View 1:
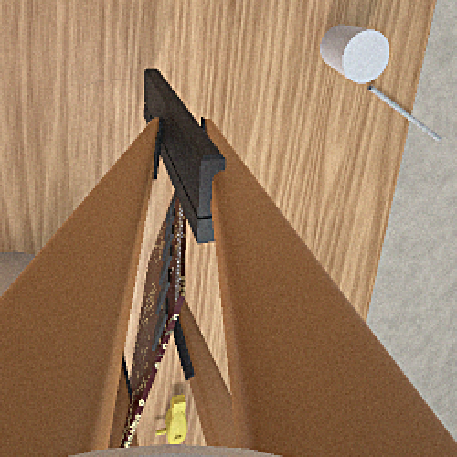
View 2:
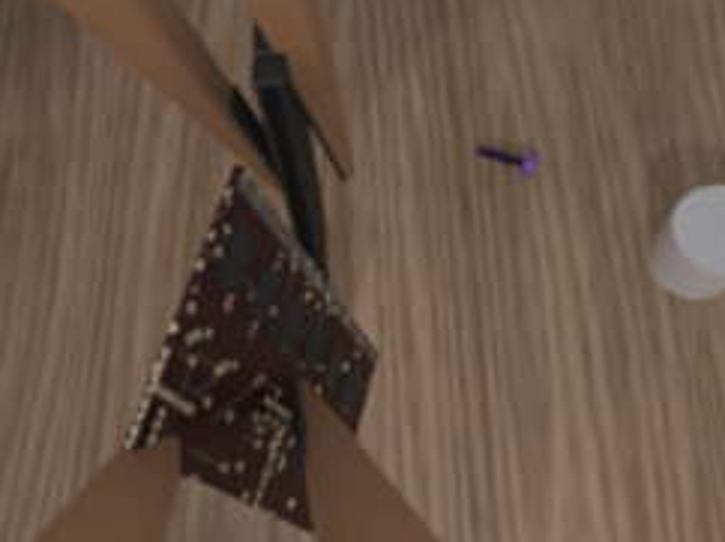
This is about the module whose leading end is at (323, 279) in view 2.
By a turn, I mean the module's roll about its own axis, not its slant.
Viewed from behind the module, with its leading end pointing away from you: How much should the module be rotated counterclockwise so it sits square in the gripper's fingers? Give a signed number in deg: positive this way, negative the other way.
-27

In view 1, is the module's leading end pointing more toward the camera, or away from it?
toward

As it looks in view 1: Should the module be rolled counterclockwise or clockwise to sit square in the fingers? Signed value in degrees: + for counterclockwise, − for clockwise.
27
